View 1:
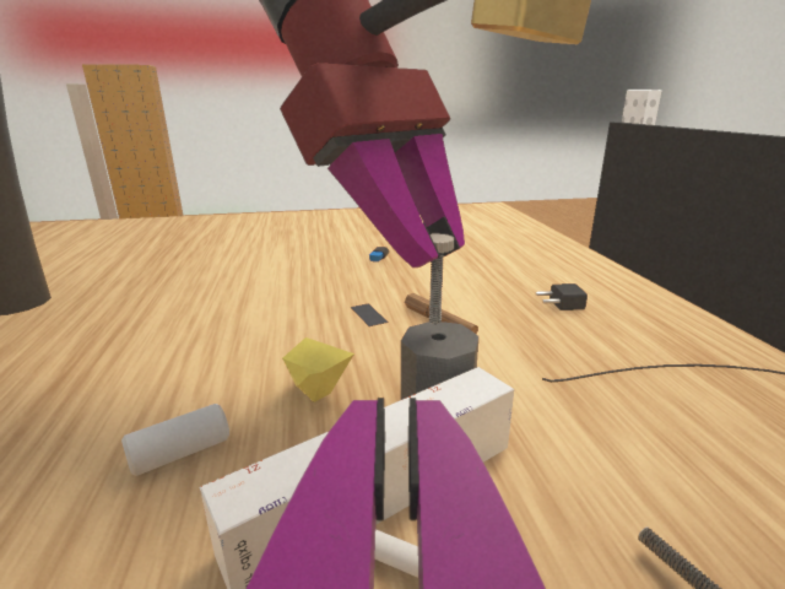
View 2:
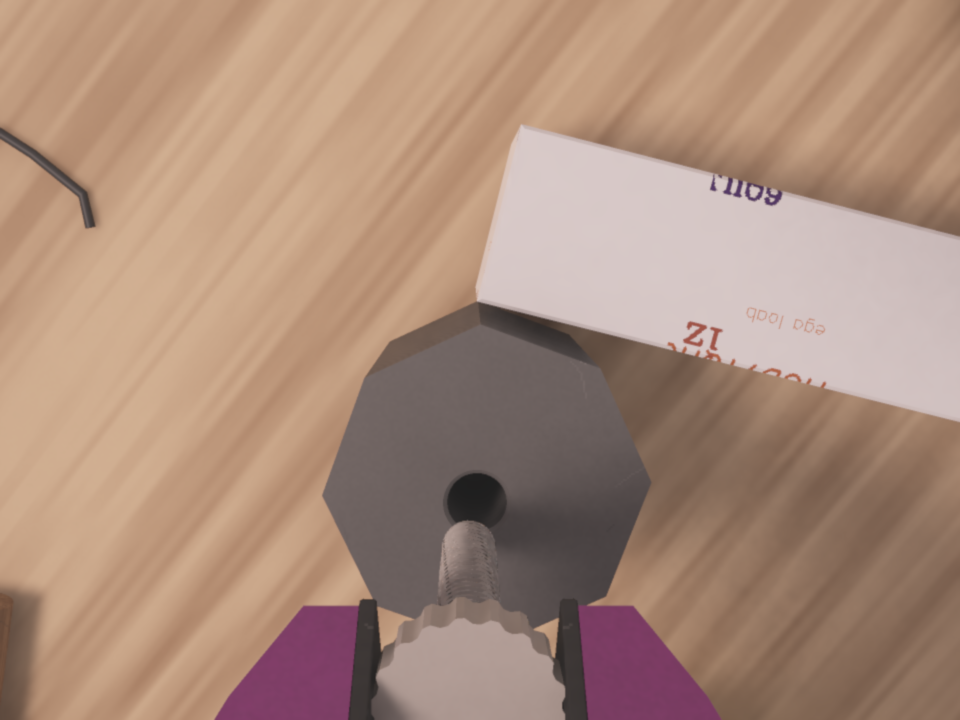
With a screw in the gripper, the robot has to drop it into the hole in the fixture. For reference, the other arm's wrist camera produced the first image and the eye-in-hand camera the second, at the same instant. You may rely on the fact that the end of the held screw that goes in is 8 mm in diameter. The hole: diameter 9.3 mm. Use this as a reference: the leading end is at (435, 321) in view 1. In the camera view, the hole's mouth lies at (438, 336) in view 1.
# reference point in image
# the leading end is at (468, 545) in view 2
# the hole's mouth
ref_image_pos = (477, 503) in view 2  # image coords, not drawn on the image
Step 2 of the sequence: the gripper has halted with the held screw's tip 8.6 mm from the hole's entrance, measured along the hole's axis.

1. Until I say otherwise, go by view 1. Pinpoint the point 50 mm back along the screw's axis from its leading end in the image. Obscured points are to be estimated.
(437, 246)
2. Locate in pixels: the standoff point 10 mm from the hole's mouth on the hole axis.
(439, 322)
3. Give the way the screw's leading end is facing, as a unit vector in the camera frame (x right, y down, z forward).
[0.00, 0.92, 0.39]
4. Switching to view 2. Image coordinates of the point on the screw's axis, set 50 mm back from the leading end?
(468, 690)
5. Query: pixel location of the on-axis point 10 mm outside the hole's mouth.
(477, 520)
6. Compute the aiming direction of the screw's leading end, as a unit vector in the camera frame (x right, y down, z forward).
[-0.01, -0.12, 0.99]
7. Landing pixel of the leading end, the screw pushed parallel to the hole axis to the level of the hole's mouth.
(468, 529)
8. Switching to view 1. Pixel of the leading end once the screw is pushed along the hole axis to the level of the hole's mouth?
(434, 333)
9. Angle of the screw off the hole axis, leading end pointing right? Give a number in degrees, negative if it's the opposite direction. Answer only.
0
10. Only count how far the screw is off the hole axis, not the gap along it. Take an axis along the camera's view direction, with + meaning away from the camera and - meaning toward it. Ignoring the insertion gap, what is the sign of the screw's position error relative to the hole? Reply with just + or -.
+
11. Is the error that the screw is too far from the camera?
Yes
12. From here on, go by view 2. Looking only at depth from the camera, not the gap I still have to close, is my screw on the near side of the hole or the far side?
It's on the far side.
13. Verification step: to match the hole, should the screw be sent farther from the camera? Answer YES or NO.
NO
